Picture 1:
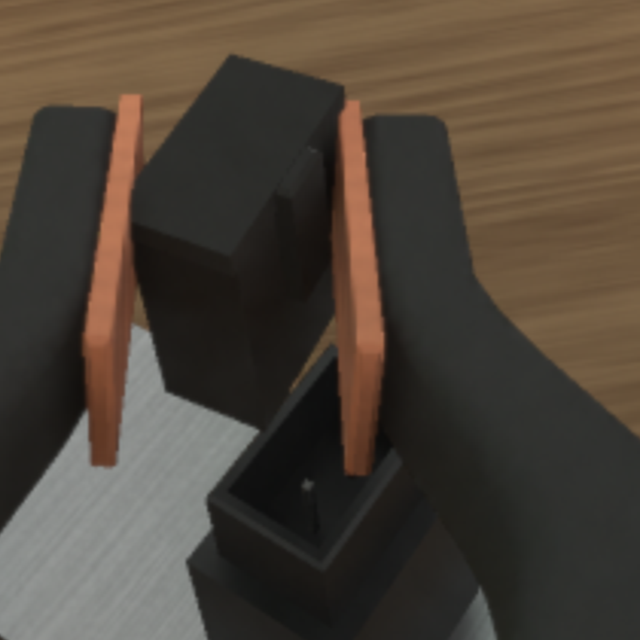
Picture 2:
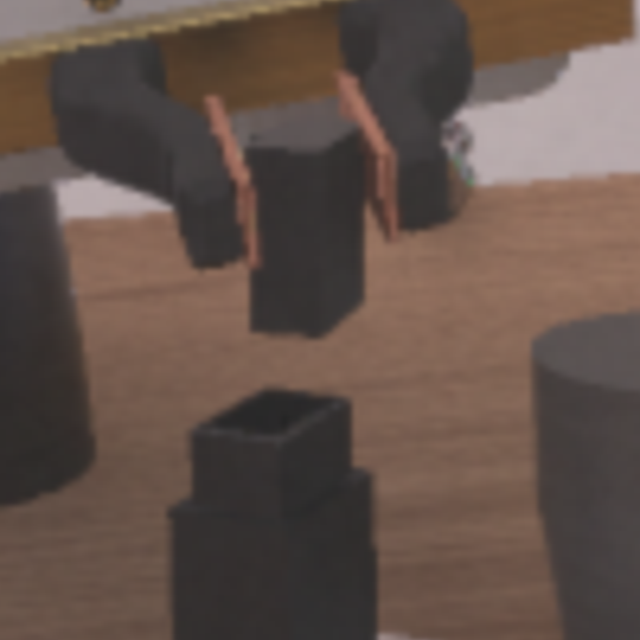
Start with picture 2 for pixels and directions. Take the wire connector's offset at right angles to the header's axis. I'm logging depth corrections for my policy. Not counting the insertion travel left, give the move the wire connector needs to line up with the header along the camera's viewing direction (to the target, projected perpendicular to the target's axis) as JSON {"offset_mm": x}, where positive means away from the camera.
{"offset_mm": 2}
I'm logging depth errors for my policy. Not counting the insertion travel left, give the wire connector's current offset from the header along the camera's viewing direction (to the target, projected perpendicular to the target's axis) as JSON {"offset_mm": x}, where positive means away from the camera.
{"offset_mm": -2}
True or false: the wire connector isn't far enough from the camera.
True
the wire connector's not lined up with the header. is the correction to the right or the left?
to the left
